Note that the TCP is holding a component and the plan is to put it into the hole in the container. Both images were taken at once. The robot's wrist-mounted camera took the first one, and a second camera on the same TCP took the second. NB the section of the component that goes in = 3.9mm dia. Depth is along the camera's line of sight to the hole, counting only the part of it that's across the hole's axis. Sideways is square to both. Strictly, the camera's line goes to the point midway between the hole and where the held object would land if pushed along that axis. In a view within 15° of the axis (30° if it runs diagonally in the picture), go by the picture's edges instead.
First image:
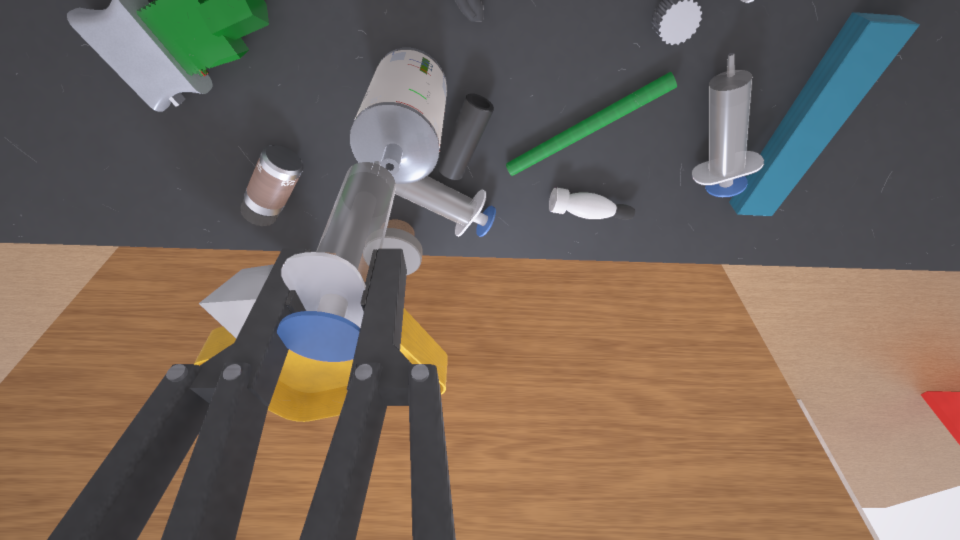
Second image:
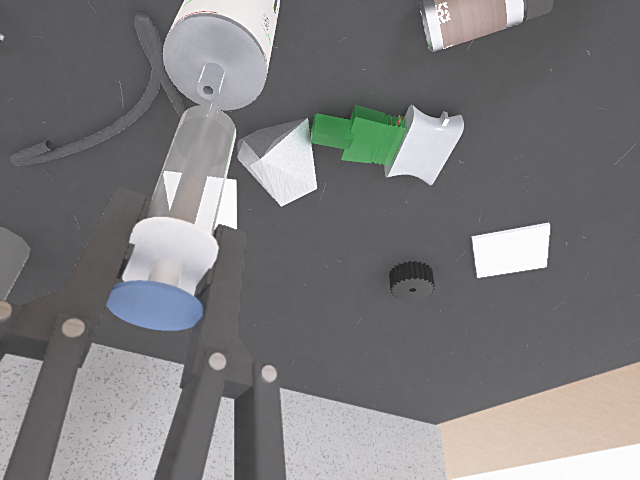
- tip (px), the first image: [377, 163]
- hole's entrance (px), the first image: [389, 166]
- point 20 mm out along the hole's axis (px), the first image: [383, 192]
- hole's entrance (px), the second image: [207, 90]
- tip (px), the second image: [215, 105]
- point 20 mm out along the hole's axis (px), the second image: [198, 119]
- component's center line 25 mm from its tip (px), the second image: [204, 143]
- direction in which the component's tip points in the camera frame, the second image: [0.02, -0.78, 0.63]
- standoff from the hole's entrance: 2.6 mm
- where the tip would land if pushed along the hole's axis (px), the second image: [216, 101]
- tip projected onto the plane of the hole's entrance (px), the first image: [378, 160]
